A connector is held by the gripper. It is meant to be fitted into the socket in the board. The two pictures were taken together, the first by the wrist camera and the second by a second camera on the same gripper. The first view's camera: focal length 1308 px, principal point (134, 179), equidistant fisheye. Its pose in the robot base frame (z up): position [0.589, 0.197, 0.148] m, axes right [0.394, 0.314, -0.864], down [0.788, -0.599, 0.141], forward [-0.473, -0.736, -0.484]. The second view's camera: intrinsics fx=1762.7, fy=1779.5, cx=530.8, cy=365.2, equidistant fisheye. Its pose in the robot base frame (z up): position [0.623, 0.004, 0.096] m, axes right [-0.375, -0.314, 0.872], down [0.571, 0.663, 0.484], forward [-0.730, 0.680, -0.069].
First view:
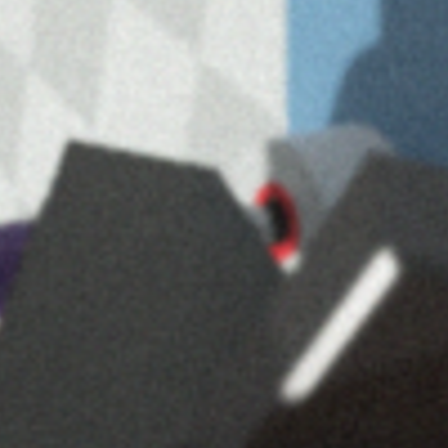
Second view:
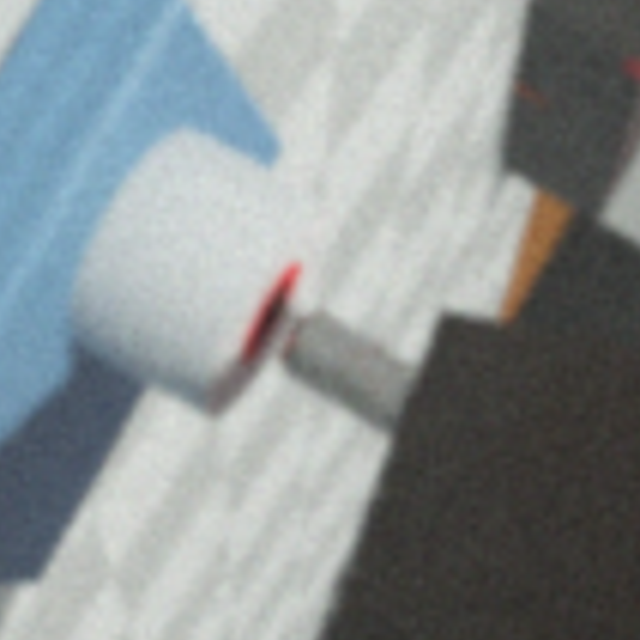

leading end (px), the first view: (261, 226)
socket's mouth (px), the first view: (275, 221)
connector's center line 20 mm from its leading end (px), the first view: (98, 253)
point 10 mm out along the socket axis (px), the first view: (197, 236)
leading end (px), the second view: (292, 335)
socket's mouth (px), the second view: (270, 312)
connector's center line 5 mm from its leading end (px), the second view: (350, 370)
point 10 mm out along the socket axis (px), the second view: (385, 378)
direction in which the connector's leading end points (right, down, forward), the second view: [-0.86, -0.51, 0.04]
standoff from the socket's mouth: 2 mm
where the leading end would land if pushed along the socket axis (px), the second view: (265, 320)
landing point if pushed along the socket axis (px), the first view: (279, 223)
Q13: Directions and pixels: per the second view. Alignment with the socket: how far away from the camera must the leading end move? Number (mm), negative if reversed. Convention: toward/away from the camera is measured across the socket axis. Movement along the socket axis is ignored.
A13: 0
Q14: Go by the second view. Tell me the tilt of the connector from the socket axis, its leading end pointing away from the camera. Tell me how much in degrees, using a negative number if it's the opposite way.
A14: -2
